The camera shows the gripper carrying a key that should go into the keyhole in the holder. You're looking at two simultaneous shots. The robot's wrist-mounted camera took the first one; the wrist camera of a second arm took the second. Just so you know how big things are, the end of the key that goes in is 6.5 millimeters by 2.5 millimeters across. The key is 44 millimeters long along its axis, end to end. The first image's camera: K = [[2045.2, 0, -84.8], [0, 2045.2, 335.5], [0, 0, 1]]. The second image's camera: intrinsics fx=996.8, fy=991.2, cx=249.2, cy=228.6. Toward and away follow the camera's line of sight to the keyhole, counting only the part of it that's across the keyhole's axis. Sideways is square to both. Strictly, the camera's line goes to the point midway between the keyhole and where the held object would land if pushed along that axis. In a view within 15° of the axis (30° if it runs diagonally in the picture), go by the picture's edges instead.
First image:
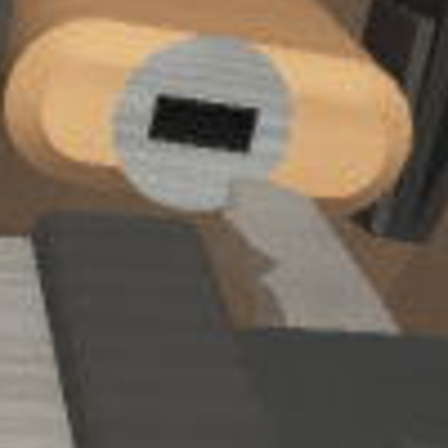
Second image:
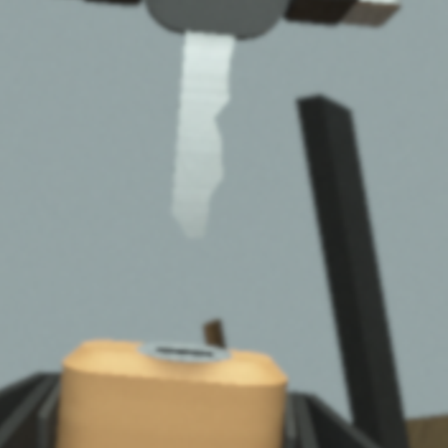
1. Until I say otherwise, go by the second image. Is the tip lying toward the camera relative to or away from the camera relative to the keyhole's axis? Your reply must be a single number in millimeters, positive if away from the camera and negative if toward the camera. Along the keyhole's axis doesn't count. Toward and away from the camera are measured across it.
0.0
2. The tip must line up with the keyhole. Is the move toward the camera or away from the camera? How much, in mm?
0.0 mm
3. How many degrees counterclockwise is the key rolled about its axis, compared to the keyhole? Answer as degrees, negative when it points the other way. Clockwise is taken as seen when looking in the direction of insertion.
5
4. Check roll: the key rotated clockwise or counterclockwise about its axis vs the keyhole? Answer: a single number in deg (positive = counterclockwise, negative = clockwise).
5
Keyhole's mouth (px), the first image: [203, 124]
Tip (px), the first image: [242, 195]
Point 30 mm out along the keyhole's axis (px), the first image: [299, 287]
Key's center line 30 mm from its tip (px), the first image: [363, 400]
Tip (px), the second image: [195, 237]
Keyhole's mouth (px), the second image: [184, 352]
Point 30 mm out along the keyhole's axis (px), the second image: [203, 117]
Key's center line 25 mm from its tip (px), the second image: [211, 39]
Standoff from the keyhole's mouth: 14.8 mm
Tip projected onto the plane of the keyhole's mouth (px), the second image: [185, 352]
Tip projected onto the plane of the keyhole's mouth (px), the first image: [200, 123]
